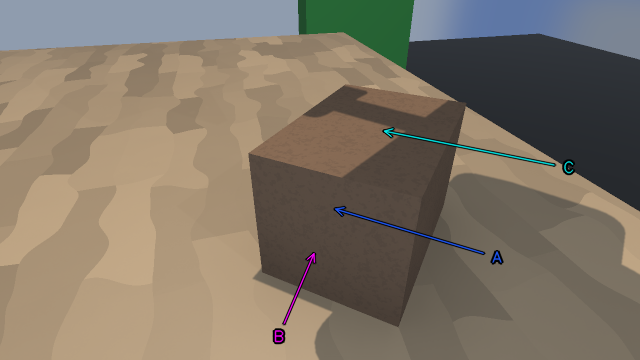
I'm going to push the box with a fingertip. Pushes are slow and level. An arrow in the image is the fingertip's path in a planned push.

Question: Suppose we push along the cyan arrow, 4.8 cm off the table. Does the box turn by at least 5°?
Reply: Yes.

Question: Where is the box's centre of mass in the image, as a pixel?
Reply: [367, 185]
